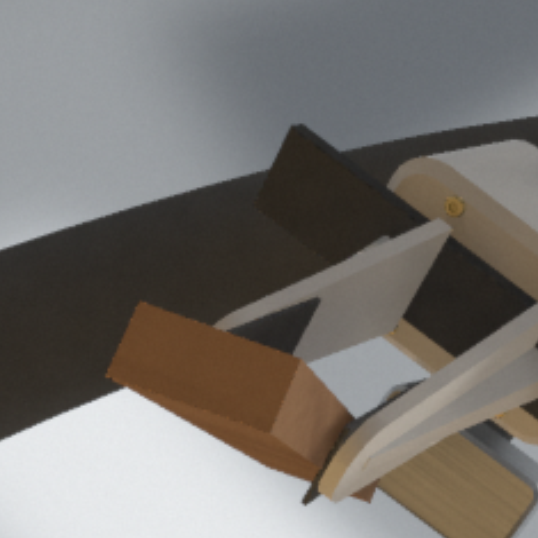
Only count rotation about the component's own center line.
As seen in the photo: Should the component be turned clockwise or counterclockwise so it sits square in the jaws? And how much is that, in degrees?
18° clockwise
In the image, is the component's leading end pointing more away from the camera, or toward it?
toward
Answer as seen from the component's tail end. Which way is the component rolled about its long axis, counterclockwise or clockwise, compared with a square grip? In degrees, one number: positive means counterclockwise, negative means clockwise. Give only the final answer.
-18
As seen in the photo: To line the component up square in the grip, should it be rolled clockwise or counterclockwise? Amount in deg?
18° clockwise
